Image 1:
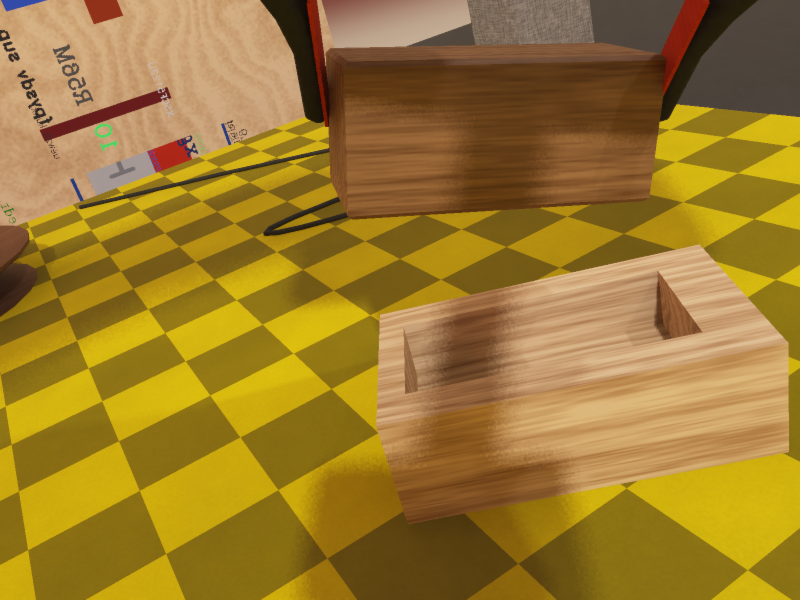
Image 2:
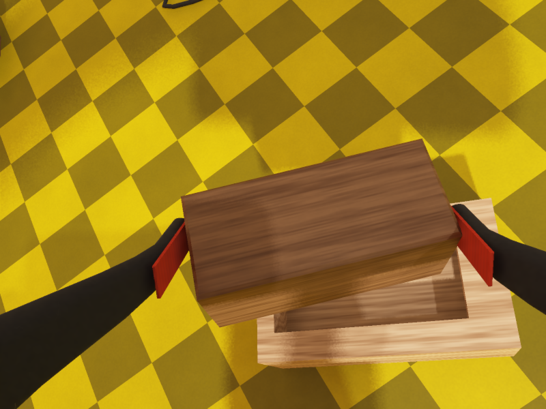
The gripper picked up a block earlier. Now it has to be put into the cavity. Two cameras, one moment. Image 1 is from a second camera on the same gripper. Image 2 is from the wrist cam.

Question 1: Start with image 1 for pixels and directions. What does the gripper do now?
Swing the block's tail end 14° left and 5° closer to the camera, pivoting on its leading end. Twist it 12° clockwise, as seen from its tail end. Move the block 5.6 mm right. Then guide it straight in.
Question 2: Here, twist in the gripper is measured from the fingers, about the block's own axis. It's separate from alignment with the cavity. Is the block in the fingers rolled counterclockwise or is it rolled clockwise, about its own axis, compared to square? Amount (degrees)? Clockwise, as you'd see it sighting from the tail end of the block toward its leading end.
counterclockwise, 12°
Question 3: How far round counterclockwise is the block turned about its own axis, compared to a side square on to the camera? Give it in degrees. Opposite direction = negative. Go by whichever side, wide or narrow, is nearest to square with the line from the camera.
18
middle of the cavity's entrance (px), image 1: [538, 328]
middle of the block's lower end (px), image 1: [483, 193]
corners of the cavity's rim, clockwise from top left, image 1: [403, 326], [658, 270], [702, 332], [405, 394]
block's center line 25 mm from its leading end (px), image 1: [489, 54]
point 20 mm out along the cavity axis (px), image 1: [522, 242]
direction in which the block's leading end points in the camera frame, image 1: [0.00, 0.92, 0.40]
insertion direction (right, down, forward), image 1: [0.24, 0.86, 0.45]
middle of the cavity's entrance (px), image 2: [362, 281]
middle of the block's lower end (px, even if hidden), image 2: [317, 256]
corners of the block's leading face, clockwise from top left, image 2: [208, 240], [404, 193], [435, 272], [222, 324]
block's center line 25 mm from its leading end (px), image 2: [315, 214]
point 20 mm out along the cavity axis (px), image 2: [348, 265]
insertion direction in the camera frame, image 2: [0.33, 0.35, 0.88]
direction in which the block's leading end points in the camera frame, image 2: [0.10, 0.44, 0.89]
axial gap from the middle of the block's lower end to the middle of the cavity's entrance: 31.8 mm
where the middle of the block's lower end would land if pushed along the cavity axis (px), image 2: [343, 283]
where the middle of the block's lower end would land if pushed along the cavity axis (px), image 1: [512, 334]
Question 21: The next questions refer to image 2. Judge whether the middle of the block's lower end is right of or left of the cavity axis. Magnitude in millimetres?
left, 5.6 mm
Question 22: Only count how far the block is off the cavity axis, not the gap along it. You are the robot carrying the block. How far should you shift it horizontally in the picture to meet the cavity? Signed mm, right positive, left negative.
+5.6 mm
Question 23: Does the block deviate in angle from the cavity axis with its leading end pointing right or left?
left
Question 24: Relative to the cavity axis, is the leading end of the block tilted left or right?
left
